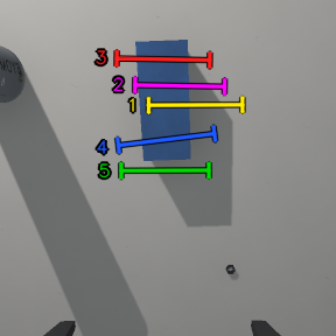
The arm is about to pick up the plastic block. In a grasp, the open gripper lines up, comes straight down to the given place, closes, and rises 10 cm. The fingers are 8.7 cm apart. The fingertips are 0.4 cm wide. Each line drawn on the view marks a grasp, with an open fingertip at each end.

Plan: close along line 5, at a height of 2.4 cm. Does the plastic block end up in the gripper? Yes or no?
No
